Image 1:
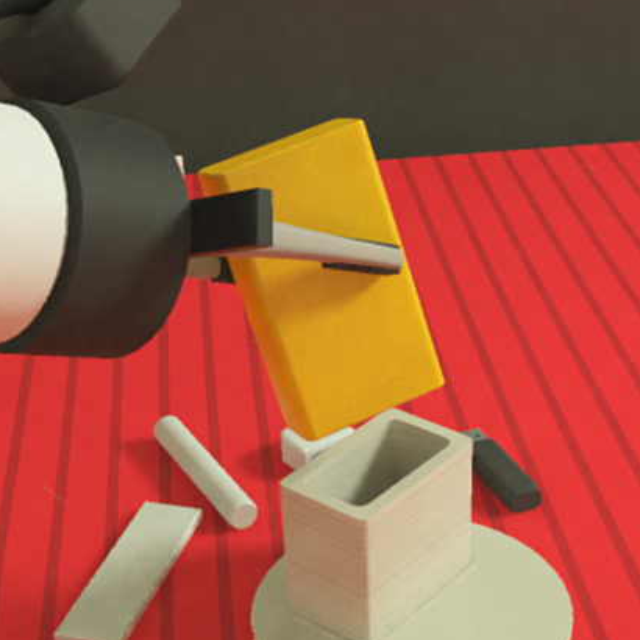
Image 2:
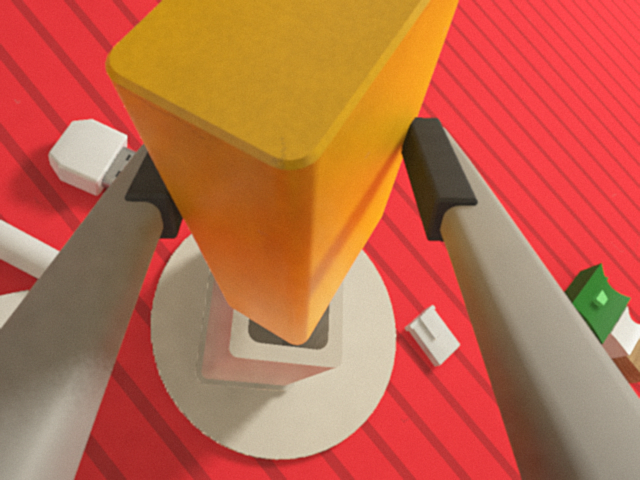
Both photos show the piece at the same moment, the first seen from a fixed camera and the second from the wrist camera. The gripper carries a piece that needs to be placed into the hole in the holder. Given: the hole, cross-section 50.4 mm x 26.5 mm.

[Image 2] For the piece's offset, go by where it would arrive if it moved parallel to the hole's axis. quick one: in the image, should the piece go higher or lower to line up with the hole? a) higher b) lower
a

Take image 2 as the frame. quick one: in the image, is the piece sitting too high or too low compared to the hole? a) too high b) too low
b

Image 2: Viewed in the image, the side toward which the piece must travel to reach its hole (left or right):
Right

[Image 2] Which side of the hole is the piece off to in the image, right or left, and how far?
Left, 2.8 mm

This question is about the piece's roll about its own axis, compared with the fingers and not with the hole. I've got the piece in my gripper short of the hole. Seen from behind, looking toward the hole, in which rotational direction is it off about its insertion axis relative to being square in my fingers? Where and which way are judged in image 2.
Clockwise

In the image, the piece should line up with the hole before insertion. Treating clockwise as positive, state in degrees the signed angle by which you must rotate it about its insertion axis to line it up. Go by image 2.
-28°

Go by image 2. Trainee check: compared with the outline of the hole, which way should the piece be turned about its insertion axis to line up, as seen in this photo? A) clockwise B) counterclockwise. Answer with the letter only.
B

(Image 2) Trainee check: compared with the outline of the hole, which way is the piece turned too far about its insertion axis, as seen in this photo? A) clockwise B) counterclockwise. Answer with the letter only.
A

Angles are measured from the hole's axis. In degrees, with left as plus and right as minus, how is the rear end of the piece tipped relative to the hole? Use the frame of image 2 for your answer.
+20°

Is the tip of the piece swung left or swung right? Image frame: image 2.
It's swung right.

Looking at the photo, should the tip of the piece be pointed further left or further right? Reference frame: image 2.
It should be pointed further left.
